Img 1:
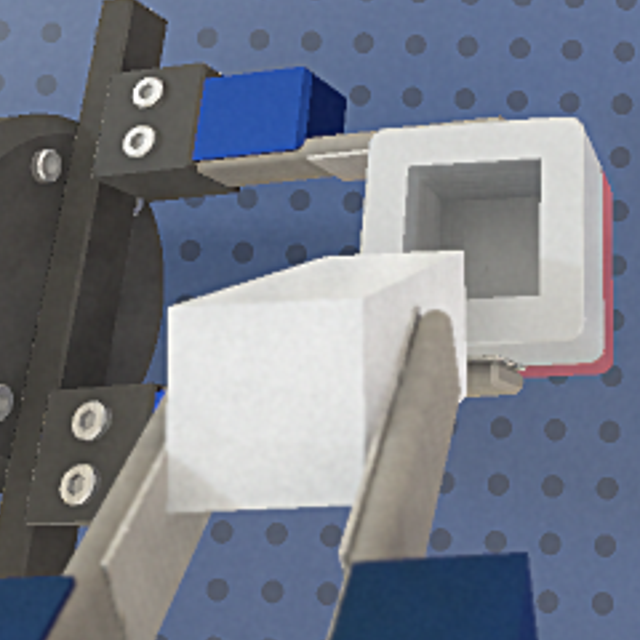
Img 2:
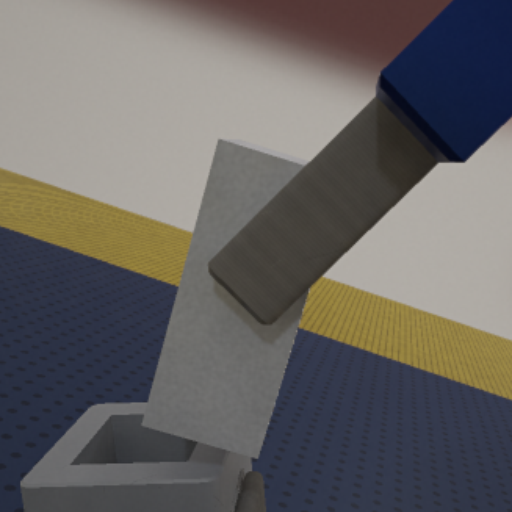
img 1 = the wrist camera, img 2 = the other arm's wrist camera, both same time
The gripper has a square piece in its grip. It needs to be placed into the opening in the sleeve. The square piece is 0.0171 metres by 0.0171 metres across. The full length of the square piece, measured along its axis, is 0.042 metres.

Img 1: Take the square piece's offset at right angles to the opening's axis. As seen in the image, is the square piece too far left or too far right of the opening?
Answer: Too far left

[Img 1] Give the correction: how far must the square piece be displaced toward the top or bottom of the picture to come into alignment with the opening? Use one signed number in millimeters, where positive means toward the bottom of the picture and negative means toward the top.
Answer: -13 mm

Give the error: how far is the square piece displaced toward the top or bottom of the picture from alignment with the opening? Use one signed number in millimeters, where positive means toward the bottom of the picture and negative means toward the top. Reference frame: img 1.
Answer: +13 mm

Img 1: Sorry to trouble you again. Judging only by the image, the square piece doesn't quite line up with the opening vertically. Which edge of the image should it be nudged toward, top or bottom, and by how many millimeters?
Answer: Top, 13 mm

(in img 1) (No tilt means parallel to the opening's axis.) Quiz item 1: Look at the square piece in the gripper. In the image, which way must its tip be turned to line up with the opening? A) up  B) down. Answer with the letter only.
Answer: B

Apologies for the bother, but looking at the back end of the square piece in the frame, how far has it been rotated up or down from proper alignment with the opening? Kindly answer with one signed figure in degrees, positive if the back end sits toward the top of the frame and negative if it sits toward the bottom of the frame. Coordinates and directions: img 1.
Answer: -19°

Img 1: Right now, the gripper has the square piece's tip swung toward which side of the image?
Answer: Left

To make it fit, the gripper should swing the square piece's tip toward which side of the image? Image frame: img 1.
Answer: Right

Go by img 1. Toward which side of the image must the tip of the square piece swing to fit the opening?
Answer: Right
